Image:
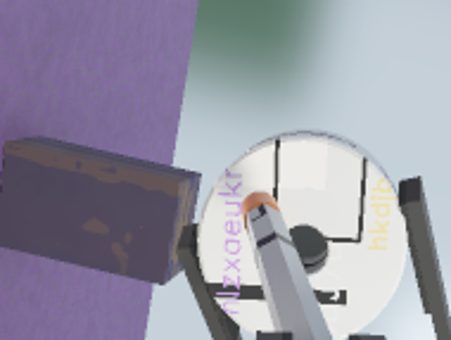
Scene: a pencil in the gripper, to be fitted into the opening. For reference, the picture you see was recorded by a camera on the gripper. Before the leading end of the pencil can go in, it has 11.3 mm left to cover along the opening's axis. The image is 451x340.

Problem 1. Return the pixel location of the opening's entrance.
(302,250)
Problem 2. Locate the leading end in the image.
(259,208)
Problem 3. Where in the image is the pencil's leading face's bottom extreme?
(259,222)
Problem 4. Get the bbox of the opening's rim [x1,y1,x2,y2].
[278, 225, 327, 275]
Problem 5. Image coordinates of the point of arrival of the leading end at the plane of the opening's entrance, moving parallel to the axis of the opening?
(263,201)
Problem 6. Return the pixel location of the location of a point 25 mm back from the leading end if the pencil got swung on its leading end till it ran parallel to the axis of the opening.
(246,226)
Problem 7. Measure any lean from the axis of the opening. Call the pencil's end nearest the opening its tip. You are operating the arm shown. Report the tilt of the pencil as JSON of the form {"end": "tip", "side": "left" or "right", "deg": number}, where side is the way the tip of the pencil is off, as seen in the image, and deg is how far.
{"end": "tip", "side": "left", "deg": 11}
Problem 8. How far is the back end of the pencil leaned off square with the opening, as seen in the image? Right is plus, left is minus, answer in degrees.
11°
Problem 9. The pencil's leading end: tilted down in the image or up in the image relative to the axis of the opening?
Up
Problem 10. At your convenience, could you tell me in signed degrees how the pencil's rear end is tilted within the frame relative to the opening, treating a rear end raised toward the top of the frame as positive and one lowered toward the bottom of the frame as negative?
-7°
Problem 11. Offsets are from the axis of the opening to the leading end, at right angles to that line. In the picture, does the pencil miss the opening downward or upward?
It misses upward in the picture.
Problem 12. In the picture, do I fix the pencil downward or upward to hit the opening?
Fix it downward in the picture.
